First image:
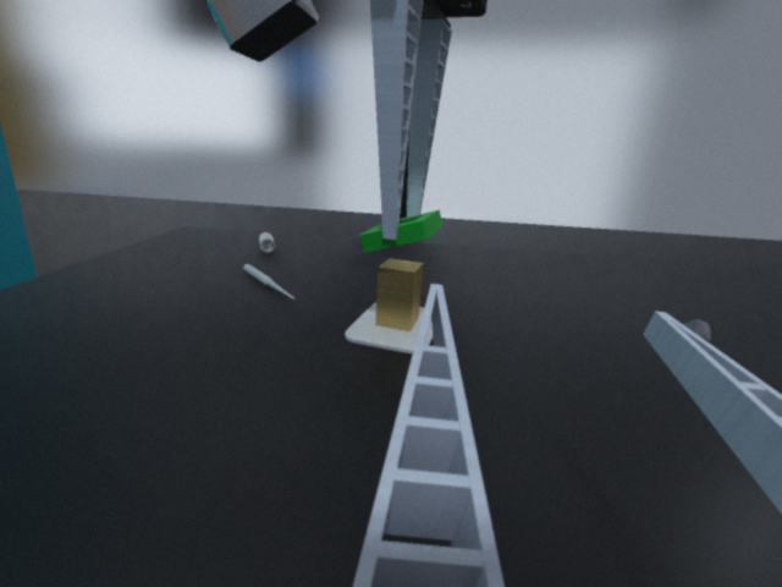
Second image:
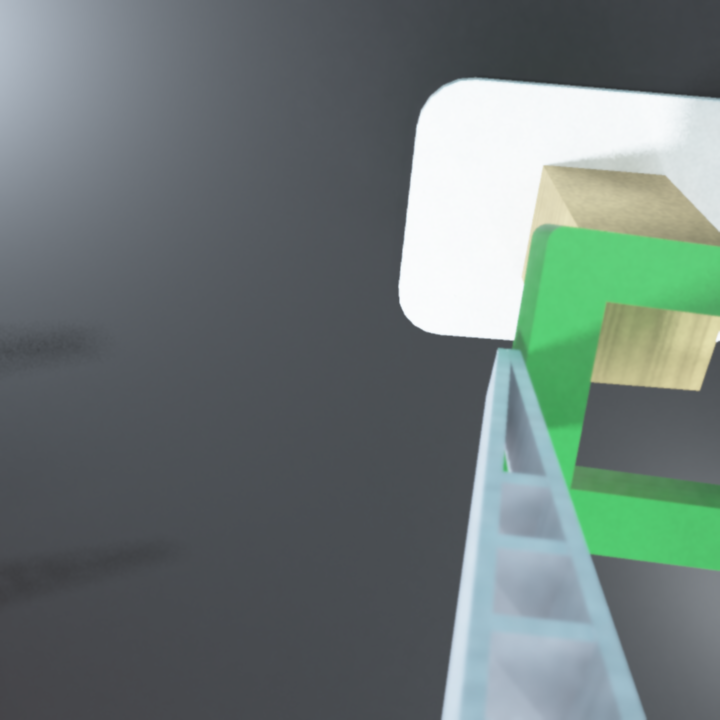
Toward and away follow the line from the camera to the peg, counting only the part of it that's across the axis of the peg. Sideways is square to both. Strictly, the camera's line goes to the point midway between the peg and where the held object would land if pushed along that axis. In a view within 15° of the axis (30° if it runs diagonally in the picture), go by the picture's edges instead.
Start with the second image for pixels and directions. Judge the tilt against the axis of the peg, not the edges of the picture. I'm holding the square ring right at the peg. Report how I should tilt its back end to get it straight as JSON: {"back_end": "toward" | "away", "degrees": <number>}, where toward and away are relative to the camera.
{"back_end": "away", "degrees": 16}
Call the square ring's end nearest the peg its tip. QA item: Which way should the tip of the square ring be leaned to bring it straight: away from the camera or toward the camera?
The tip should be leaned 16° toward the camera.
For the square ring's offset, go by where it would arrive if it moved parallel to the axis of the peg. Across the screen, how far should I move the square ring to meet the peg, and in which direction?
3.7 mm to the right
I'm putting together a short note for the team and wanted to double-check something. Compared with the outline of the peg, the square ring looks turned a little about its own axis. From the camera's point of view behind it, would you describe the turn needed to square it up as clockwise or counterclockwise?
Counterclockwise
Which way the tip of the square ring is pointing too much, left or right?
It points too much to the left.
